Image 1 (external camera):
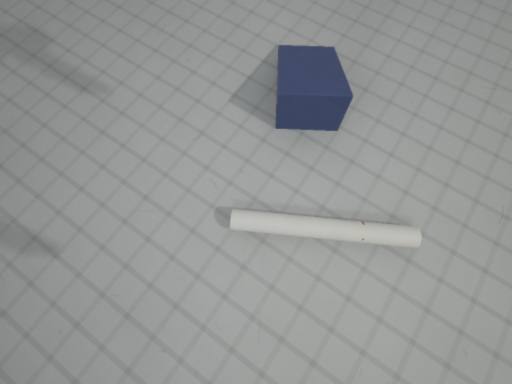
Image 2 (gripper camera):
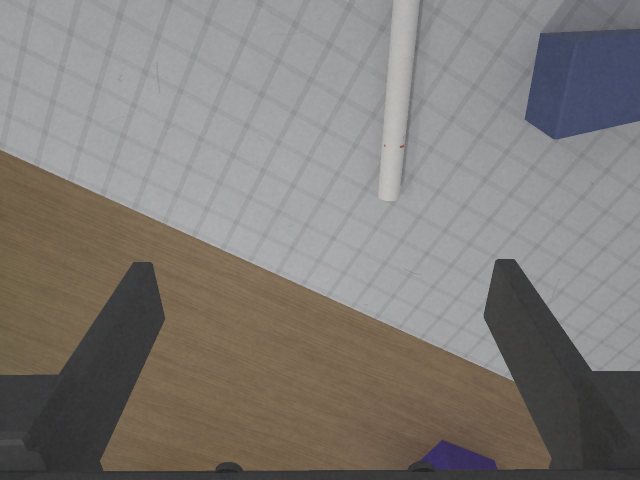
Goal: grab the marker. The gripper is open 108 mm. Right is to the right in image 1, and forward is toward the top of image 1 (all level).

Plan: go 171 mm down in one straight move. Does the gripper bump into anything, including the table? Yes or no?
No
